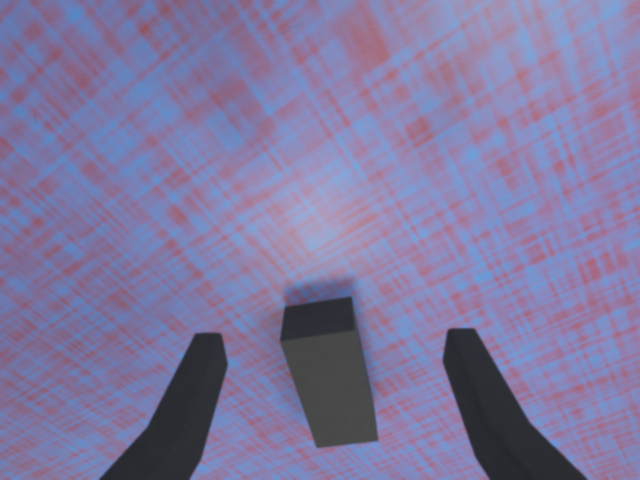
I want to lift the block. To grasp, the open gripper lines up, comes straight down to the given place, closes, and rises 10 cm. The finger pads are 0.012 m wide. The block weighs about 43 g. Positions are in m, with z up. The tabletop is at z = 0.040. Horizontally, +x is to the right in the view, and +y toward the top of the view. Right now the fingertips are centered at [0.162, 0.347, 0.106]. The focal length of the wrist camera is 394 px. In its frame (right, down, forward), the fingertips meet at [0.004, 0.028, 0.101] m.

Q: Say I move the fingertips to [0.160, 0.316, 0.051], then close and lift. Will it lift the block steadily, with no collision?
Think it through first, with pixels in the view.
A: Open fingertips: [257, 308] and [392, 305]
Their height above the table: 0.011 m
Way in: clear.
The fingers overlap it by 0.011 m from their tips.
They meet a corner or a slope.
That's too steep for friction to hold.
Answer: No
